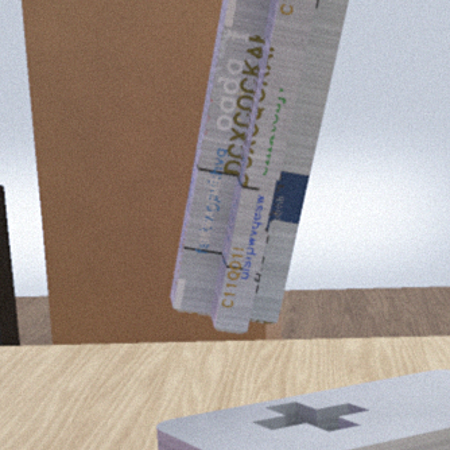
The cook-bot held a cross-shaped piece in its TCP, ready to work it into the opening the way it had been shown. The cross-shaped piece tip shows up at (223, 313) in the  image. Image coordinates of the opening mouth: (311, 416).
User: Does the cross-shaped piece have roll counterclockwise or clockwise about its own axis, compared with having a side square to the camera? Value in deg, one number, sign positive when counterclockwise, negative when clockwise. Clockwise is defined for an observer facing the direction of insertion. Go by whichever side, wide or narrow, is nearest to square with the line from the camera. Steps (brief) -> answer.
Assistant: Across its lower end, its midline runs from (175, 306) to (269, 320)
Square to the camera, that would run from (175, 303) to (270, 323)
So it's rolled about 11° counterclockwise
So: 11
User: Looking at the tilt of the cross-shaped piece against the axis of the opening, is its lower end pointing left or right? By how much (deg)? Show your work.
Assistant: Lower end at (223, 313)
50 mm back along its center line: (260, 126)
If it were straight, that would be at (213, 118)
The difference has a component of 46.6 px right
At about 3.99 px/mm, that's 46.6 / 3.99 = 11.7 mm
Its back end leans asin(11.7 / 50) = 14° that way, so its lower end points left
So: left, 14 deg
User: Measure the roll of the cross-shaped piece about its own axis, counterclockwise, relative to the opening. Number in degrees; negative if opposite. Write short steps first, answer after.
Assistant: Across its lower end, its midline runs from (175, 306) to (269, 320)
Matched to the opening, that would run from (180, 314) to (263, 312)
So it's rolled about 22° clockwise
So: -22
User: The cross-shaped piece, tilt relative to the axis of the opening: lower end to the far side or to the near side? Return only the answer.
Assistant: far side
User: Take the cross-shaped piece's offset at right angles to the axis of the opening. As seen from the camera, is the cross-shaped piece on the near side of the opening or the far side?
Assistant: far
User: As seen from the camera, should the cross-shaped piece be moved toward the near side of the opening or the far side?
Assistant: near
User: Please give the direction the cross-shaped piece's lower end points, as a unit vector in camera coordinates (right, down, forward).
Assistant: [-0.21, 0.86, 0.45]
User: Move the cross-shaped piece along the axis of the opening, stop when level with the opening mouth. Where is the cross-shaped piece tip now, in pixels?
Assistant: (226, 386)
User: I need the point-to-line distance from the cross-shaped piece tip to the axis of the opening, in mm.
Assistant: 39.8 mm
